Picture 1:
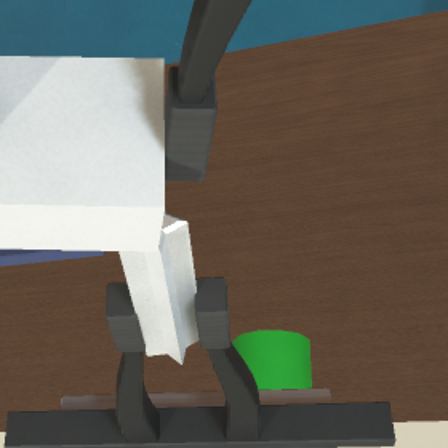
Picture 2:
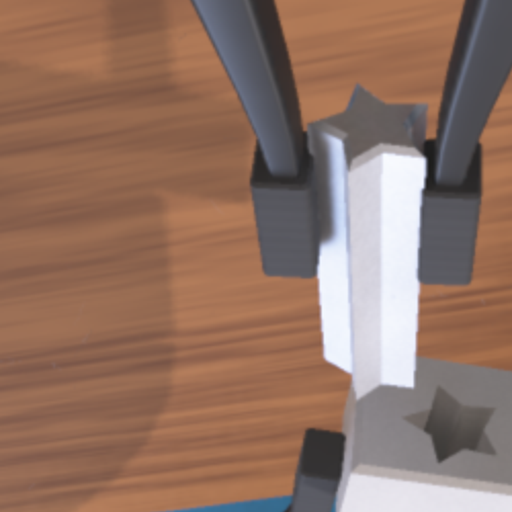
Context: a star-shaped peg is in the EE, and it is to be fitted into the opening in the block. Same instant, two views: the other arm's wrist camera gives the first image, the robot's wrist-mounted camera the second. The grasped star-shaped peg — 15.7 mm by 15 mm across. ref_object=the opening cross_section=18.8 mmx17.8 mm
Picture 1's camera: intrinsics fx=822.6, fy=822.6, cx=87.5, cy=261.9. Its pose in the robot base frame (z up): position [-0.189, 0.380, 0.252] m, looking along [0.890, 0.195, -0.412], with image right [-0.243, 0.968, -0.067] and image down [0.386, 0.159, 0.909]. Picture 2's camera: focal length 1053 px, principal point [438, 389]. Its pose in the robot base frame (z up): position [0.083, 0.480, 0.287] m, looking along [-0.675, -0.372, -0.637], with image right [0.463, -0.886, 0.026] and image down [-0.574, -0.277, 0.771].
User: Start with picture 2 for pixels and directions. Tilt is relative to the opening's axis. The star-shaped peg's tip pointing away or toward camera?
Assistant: away

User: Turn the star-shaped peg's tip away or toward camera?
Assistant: toward

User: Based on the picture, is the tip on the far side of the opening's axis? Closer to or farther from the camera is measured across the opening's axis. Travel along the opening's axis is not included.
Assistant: No

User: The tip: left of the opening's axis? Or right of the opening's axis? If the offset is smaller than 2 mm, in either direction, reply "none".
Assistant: Left

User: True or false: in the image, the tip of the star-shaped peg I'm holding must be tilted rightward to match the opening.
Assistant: False

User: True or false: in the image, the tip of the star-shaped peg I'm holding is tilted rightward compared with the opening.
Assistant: True
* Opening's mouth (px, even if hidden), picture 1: [66, 192]
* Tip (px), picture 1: [148, 222]
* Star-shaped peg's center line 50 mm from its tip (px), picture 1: [170, 332]
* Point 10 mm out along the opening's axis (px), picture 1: [68, 213]
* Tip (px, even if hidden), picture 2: [374, 363]
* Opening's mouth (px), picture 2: [454, 425]
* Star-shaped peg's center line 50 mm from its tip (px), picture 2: [373, 150]
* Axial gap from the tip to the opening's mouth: 13 mm
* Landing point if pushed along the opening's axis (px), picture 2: [361, 413]
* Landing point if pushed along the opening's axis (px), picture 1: [151, 195]
